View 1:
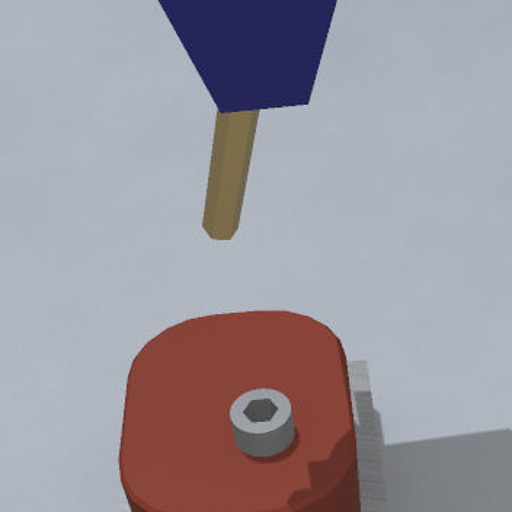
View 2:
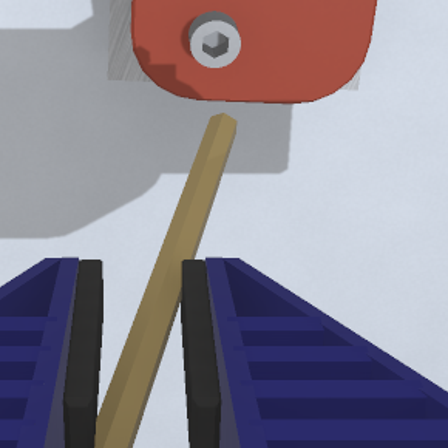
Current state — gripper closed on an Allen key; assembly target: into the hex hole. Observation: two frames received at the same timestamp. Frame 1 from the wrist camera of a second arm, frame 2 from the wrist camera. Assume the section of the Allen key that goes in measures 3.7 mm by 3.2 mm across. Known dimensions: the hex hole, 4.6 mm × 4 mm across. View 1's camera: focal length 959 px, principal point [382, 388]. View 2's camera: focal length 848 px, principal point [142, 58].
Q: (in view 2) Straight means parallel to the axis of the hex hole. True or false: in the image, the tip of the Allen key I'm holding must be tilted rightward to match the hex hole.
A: False
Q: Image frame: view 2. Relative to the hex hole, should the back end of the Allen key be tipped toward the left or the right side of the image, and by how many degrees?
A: Toward the right side, 19 degrees
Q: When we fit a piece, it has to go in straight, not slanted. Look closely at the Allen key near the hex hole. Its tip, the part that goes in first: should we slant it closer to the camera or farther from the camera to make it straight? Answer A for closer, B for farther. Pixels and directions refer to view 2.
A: B
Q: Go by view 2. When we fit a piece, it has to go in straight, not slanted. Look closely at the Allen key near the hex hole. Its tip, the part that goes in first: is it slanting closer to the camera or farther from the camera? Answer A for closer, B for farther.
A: A
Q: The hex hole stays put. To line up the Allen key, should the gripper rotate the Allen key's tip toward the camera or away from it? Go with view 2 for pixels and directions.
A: Rotate the tip 9° away from the camera.
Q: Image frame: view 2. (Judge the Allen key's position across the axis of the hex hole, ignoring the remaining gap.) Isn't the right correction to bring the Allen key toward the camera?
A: No
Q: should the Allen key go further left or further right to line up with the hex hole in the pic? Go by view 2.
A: further right
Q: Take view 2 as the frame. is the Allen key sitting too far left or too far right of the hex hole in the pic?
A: too far left
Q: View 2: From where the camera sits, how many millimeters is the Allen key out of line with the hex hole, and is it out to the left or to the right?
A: 1.1 mm, to the left
